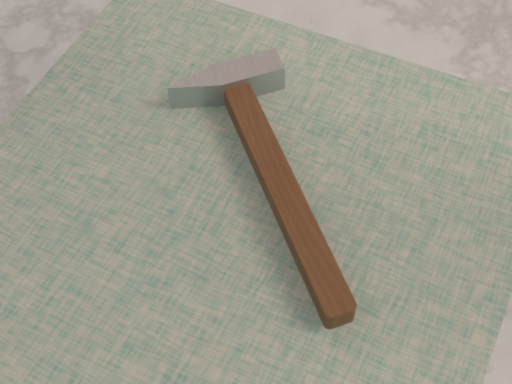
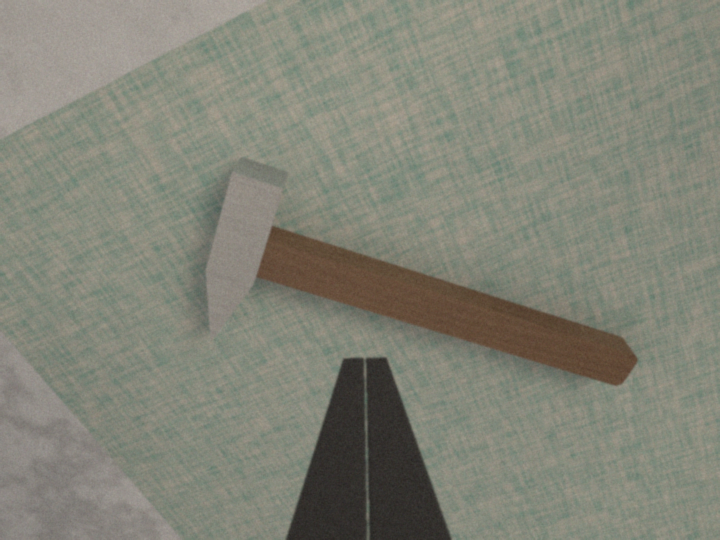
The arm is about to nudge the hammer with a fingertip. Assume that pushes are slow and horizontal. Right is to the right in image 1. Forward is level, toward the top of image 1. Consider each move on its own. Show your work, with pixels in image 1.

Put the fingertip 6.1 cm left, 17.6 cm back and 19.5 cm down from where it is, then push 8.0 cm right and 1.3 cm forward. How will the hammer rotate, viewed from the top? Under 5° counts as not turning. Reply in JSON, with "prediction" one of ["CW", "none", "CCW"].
Center of mass: [241, 93]
Path: [268, 278] to [387, 259]
Looking along the push, its line passes 17.0 cm right of the center of mass.
Pushing on the right turns it counterclockwise.
Answer: {"prediction": "CCW"}

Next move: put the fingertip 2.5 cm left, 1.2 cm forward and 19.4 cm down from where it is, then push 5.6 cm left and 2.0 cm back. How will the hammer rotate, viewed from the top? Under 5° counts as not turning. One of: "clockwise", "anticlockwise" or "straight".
Center of mass: [241, 93]
Path: [311, 71] to [242, 90]
Looking along the push, its line passes 0.1 cm left of the center of mass.
That leaves almost no lever to turn it.
Answer: straight

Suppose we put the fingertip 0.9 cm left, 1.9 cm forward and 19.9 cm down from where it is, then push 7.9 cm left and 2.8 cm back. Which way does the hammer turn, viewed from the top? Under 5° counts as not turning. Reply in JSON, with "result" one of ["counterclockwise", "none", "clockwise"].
Center of mass: [241, 93]
Path: [330, 69] to [233, 96]
The line of the push goes through the center of mass.
That leaves almost no lever to turn it.
Answer: {"result": "none"}
